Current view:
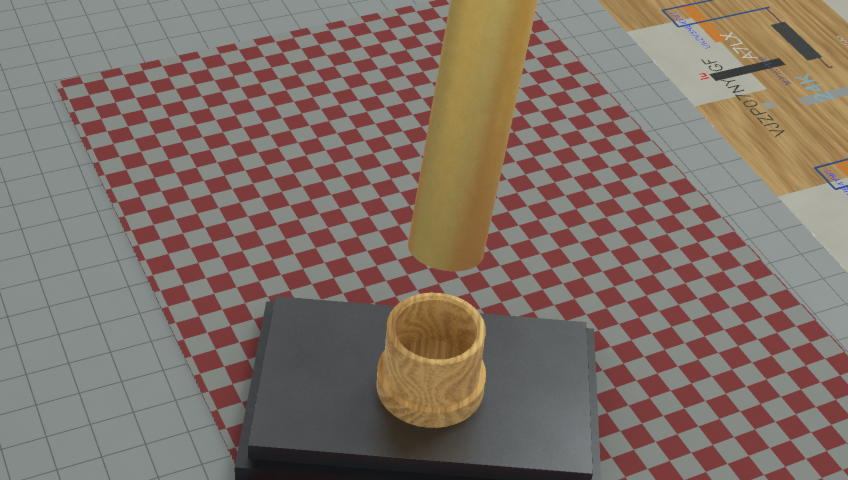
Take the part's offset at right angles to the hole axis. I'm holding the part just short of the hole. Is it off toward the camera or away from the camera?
It's off away from the camera.
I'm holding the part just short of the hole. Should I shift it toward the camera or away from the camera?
I should shift it toward the camera.
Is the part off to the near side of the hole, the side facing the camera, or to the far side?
far
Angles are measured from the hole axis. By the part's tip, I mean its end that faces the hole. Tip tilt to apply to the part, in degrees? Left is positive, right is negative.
-4.3°
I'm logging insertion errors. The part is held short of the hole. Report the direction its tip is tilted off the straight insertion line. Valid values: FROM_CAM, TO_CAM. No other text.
TO_CAM
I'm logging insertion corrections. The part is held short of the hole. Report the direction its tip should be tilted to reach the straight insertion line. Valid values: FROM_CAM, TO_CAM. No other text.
FROM_CAM
